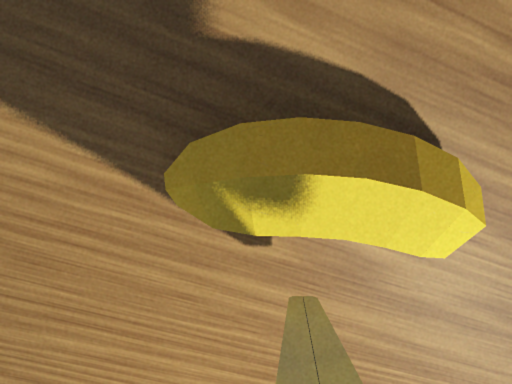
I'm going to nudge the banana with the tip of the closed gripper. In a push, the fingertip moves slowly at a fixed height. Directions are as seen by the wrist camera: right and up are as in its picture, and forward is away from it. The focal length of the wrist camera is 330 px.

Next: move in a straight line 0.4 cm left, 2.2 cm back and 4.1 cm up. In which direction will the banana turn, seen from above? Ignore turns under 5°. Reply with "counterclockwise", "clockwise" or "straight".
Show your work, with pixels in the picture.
The push goes from [301, 301] to [299, 168].
In the picture, it goes mostly up.
The center of mass is at [336, 189]. Projected to the push's height, it's at [338, 194].
The push's line passes left of the center of mass.
Pushing up, left of the center of mass, turns it clockwise.
Answer: clockwise
